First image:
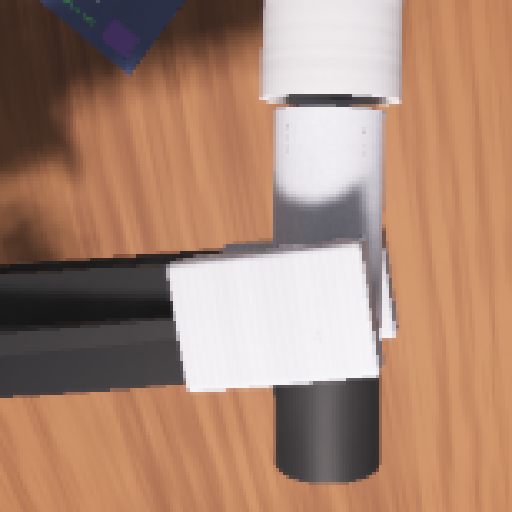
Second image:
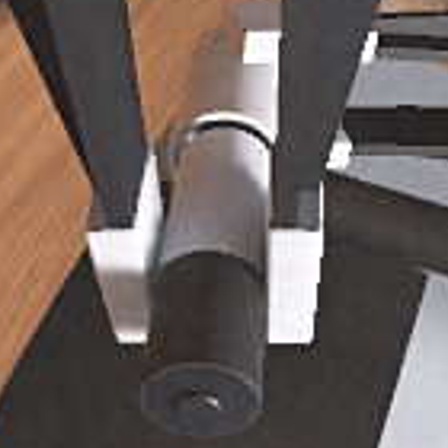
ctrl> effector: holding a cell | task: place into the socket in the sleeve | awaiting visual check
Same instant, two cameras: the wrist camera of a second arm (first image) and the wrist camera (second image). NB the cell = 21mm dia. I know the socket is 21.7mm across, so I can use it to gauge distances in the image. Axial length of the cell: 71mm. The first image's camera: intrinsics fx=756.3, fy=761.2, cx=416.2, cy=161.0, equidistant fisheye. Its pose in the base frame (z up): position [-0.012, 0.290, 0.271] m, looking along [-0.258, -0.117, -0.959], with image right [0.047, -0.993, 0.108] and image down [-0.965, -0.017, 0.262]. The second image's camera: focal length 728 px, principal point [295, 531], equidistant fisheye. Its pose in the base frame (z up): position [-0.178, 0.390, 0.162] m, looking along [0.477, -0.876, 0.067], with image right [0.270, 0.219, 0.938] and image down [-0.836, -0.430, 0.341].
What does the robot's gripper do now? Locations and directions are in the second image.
It's lined up and straight, so slide it straight in.
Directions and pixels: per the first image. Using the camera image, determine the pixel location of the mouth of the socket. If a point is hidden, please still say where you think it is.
[330, 100]
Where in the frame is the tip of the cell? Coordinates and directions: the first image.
[329, 109]
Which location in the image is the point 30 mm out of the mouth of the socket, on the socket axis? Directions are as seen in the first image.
[328, 258]
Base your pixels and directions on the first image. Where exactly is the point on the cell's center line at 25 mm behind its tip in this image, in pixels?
[327, 241]
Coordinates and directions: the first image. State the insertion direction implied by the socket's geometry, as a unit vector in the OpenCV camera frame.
[0.02, -1.00, 0.01]
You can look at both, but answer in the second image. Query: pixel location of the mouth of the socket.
[225, 160]
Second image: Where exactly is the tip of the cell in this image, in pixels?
[225, 164]
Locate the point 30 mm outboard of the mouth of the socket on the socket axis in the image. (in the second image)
[215, 241]
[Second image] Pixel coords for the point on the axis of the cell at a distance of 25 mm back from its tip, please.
[217, 231]
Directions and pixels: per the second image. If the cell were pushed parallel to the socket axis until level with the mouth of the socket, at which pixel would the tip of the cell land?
[225, 160]
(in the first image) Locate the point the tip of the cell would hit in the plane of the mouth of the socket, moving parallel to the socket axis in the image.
[330, 100]
